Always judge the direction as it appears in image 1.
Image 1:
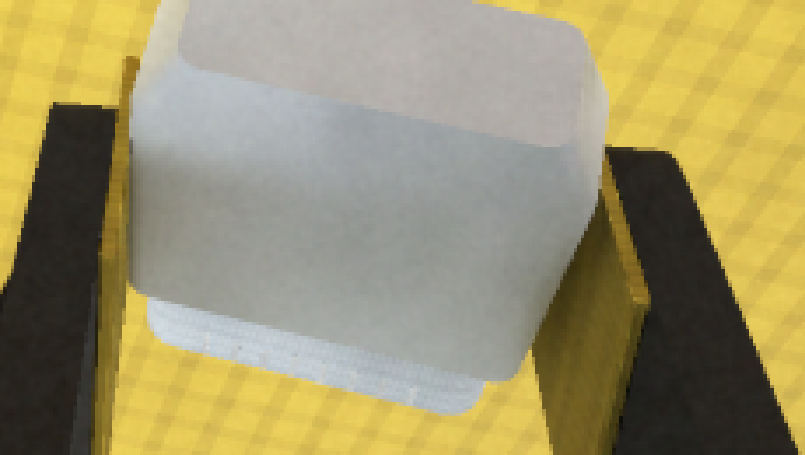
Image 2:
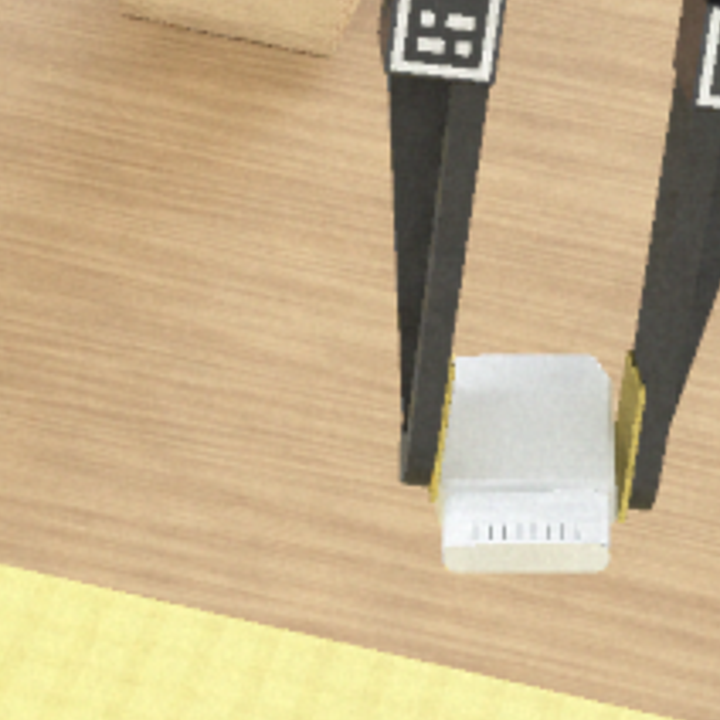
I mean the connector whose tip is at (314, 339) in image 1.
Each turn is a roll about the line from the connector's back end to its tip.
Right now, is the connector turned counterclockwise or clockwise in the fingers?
clockwise
